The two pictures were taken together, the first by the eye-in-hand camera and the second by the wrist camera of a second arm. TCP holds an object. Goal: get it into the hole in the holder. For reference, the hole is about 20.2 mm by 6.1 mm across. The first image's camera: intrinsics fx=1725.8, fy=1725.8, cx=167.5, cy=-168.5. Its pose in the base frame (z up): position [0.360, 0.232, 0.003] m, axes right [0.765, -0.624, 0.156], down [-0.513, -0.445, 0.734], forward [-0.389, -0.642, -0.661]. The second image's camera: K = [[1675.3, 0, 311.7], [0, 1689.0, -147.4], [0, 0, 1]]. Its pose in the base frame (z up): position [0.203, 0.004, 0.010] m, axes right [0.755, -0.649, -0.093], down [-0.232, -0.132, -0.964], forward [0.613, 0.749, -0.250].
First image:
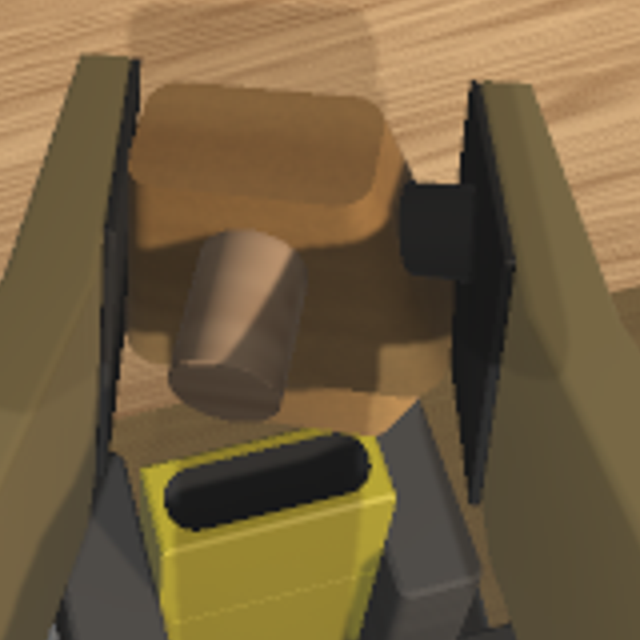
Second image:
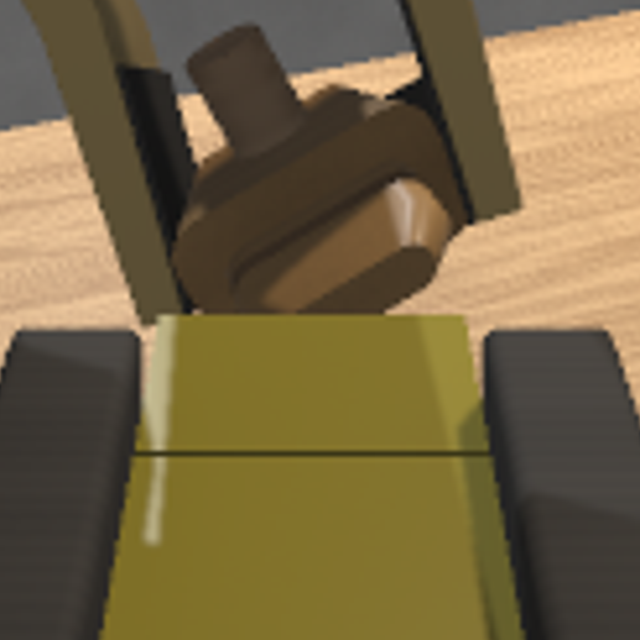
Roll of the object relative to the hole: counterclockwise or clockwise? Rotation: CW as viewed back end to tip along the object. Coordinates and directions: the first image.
Clockwise
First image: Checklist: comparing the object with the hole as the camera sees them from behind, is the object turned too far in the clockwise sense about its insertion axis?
Yes
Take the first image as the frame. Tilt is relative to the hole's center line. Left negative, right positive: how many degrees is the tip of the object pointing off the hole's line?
11.5°
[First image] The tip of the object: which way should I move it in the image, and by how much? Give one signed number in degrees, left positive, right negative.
11.5°
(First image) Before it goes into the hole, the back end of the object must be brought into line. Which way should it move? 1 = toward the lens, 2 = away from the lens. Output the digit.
1
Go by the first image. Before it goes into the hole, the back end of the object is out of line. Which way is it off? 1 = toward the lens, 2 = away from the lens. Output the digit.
2
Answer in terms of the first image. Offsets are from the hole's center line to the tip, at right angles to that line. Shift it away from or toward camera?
Toward
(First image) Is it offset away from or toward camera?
Away
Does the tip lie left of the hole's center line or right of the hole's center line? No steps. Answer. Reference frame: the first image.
Right
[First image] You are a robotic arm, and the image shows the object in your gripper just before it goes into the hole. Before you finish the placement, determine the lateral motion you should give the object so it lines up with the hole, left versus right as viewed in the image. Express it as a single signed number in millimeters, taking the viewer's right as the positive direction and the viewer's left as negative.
-3.2 mm
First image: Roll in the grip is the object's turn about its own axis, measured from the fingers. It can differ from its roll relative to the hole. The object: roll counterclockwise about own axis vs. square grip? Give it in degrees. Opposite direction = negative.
-10.0
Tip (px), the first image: (315, 407)
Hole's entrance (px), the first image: (268, 480)
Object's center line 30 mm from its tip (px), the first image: (271, 213)
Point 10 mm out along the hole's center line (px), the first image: (274, 434)
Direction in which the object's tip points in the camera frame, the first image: [0.17, 0.73, 0.66]
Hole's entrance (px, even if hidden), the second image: (312, 364)
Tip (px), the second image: (361, 299)
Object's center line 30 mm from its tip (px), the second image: (302, 188)
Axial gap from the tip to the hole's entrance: 11.7 mm
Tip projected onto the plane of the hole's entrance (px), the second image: (365, 375)
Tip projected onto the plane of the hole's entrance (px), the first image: (305, 462)
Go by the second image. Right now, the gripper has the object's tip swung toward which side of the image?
Right
